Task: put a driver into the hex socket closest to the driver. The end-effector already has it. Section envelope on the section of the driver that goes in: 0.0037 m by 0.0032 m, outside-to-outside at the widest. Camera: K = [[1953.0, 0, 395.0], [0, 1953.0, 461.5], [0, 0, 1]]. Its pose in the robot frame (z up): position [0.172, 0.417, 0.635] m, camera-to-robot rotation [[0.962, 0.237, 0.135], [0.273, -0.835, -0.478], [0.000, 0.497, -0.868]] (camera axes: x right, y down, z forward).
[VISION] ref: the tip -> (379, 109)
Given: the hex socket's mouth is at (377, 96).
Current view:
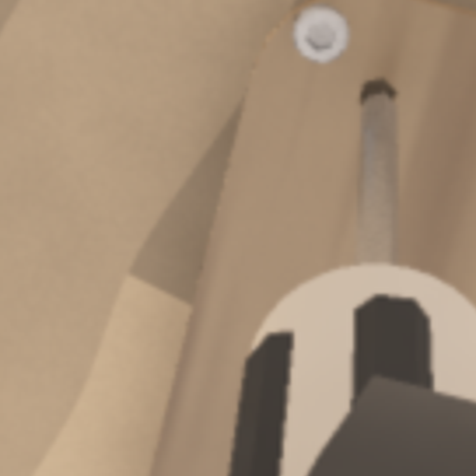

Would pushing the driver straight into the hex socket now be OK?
Yes. It's lined up and straight, so guide it straight in.
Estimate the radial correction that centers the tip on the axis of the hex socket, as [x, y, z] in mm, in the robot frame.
[-0.1, 0.0, 0.0]
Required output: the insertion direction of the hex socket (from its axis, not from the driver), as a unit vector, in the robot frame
[0.00, 0.00, -1.00]
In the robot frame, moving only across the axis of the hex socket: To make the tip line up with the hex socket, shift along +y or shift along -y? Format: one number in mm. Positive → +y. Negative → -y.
0
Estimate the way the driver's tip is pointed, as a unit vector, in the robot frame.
[0.00, 0.00, -1.00]
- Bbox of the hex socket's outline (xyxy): [358, 78, 397, 114]
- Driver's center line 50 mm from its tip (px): (375, 335)
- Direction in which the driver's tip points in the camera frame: [0.00, -0.50, 0.87]
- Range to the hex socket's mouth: 19.7 cm
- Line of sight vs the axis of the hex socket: 19.2°
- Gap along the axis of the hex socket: 4 mm
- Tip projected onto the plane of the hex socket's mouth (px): (379, 96)
